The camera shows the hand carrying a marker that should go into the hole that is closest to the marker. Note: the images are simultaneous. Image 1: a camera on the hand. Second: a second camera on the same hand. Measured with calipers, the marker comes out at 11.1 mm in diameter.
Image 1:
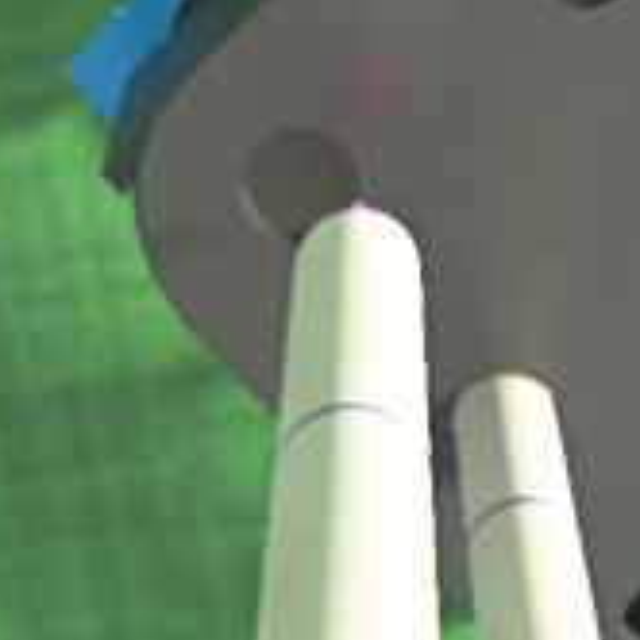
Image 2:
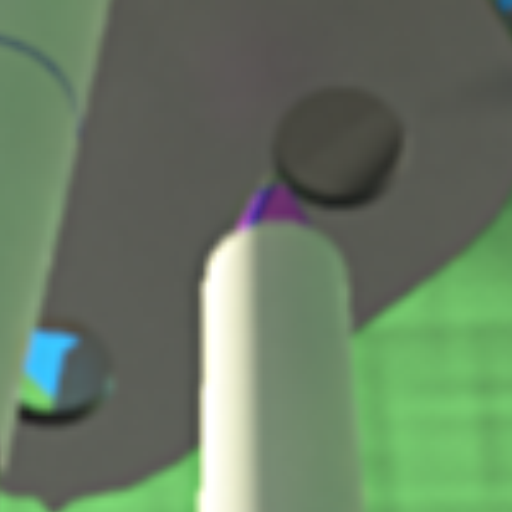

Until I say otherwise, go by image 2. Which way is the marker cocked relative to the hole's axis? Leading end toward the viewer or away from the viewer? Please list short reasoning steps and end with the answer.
If it were straight, the marker would be seen about 24° from end-on
It's seen about 28° from end-on
Its back end leans 28 - 24 = 4° away from the viewer, so its leading end points toward the viewer
Final answer: Toward

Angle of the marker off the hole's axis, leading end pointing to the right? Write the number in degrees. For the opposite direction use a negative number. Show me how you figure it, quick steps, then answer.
Leading end at [274, 177]
30 mm back along its center line: [280, 364]
If it were straight, that would be at [272, 341]
The difference has a component of 7.1 px to the right
At about 13.29 px/mm, that's 7.1 / 13.29 = 0.5 mm
Its back end leans asin(0.5 / 30) = 1° that way, so its leading end points to the left
Final answer: -1

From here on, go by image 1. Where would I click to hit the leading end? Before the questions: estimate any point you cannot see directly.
[357, 207]

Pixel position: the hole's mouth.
[300, 188]

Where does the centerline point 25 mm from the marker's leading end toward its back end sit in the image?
[355, 301]

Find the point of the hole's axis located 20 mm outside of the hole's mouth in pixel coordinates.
[296, 272]

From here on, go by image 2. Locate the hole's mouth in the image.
[340, 149]

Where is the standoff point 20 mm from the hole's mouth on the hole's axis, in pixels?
[345, 246]

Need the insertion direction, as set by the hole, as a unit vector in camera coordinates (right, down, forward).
[-0.01, -0.39, 0.92]

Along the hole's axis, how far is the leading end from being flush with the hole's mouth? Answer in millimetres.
5.6 mm

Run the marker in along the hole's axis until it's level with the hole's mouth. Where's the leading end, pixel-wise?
[274, 152]

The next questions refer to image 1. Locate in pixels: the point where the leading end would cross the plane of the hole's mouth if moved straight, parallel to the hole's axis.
[357, 184]
